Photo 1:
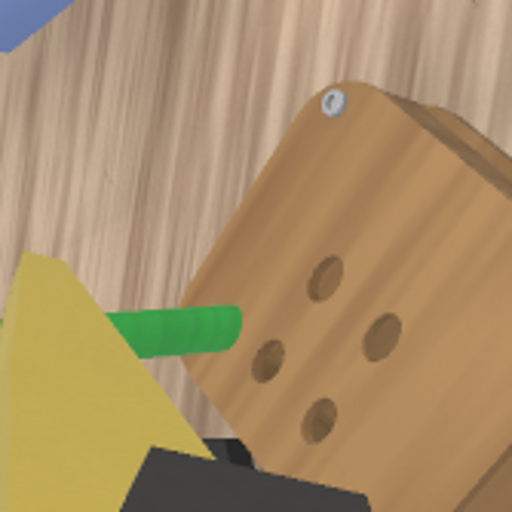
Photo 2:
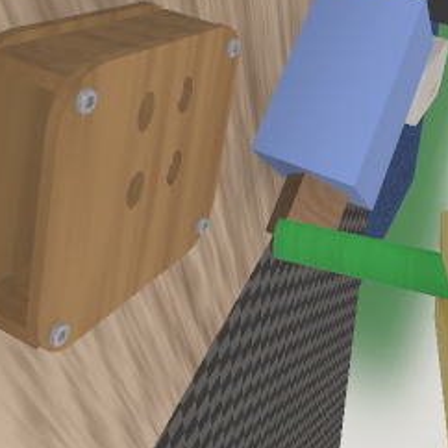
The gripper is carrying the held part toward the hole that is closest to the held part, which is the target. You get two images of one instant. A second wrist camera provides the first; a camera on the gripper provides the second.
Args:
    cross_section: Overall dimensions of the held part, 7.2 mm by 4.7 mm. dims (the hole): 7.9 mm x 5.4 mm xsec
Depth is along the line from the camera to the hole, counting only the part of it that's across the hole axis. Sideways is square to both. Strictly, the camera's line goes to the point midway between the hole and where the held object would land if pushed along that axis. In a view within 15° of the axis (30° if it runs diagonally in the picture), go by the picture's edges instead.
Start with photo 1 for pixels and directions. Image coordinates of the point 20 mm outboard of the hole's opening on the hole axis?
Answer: [289, 325]
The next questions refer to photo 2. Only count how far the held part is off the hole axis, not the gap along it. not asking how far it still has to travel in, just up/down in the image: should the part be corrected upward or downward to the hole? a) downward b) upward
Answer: a
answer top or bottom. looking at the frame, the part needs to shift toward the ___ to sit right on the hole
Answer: bottom
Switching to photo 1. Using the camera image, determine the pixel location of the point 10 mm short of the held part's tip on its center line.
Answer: [166, 332]
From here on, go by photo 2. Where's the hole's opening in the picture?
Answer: [135, 190]
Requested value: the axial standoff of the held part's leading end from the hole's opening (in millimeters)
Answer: 30.1
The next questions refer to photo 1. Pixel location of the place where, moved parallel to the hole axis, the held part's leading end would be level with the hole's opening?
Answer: [371, 345]
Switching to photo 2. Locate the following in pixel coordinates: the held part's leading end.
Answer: [279, 238]
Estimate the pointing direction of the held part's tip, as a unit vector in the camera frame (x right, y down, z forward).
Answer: [-0.89, -0.10, 0.44]
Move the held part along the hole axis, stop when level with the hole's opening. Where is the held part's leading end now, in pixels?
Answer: [138, 180]
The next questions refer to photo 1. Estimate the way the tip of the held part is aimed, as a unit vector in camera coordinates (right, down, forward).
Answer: [0.86, -0.07, 0.51]
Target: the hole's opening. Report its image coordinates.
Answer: [380, 337]
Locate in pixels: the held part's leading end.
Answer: [227, 328]
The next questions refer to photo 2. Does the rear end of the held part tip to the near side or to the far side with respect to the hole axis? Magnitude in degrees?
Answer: 6° to the near side
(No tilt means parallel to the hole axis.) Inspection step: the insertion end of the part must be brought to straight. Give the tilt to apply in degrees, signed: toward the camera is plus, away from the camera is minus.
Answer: 6°
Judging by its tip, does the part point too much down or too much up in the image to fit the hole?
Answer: down
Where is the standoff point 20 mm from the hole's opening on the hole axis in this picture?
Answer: [226, 228]
